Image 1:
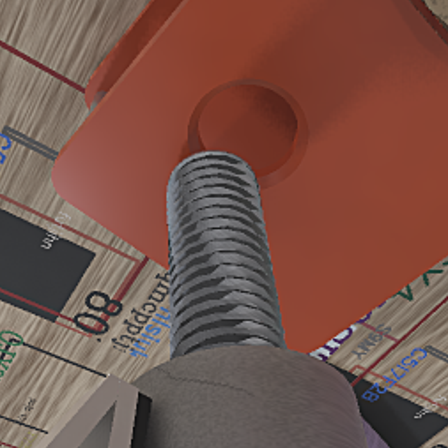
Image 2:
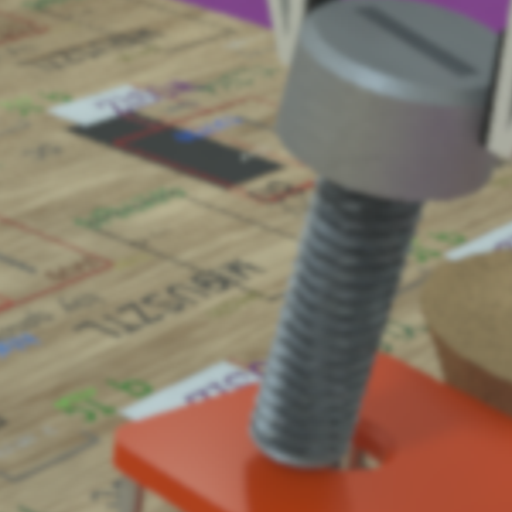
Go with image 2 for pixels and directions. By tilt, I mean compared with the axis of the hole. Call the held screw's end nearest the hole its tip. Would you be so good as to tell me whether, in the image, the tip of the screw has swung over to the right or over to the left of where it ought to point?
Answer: It has swung 5° over to the left.
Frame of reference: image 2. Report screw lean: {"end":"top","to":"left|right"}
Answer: {"end":"top","to":"right"}
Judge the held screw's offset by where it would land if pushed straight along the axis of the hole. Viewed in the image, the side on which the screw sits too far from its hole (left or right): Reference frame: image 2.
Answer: Left
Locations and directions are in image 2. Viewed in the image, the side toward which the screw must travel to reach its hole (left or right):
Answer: Right
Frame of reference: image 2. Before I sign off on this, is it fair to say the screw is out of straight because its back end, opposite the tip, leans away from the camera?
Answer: No
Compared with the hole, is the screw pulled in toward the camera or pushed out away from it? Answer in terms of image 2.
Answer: Pulled in
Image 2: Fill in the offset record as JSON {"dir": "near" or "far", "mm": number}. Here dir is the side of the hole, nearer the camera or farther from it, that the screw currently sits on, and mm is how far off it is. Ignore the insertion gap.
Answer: {"dir": "near", "mm": 10.1}
